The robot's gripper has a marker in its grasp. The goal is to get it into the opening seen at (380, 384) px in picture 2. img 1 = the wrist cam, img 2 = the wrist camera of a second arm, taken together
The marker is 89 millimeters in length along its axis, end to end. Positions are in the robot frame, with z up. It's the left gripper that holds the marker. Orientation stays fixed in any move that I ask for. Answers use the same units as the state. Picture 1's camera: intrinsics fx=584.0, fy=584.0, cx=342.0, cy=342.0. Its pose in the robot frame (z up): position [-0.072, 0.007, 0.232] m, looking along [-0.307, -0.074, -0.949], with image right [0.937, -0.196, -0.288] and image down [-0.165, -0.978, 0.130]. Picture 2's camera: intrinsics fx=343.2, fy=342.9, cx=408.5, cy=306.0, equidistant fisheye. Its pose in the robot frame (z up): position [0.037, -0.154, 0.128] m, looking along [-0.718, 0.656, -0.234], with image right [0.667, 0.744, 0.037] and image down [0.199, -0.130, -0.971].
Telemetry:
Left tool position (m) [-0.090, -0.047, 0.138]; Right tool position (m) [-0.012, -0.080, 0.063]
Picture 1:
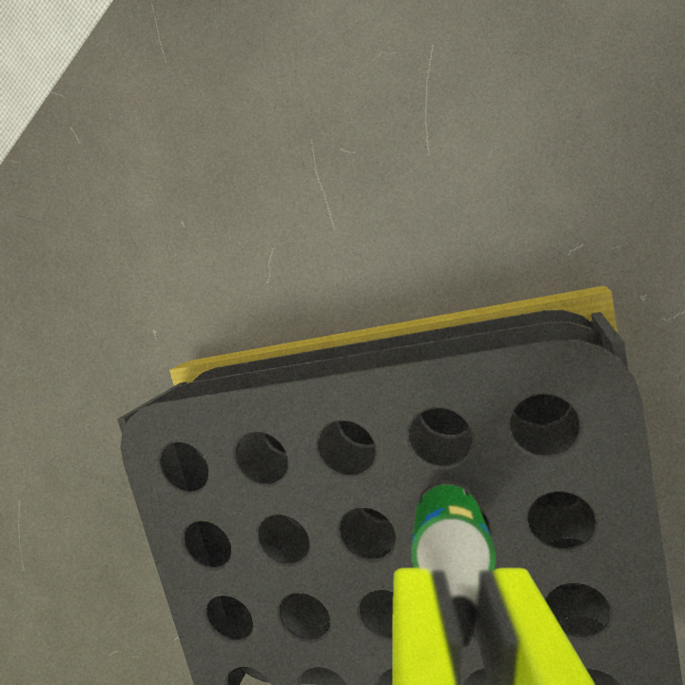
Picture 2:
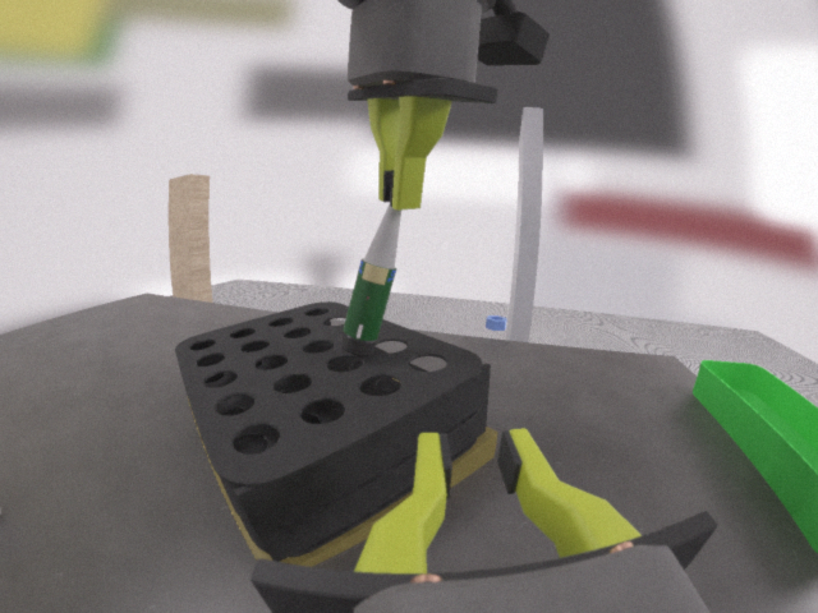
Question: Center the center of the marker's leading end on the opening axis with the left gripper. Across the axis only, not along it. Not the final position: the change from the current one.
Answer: [0.031, -0.009, -0.001]
